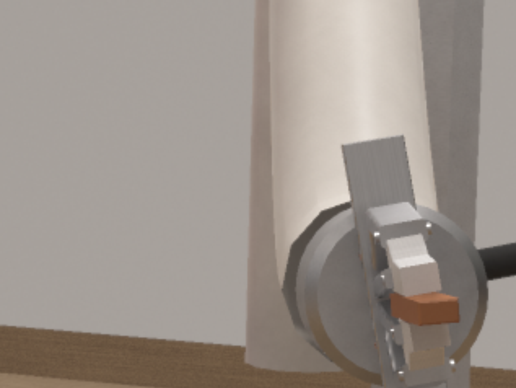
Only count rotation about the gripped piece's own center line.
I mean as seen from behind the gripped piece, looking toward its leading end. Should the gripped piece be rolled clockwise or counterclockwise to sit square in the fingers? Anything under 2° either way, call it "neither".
Clockwise
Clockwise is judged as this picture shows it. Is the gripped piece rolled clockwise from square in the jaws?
Yes
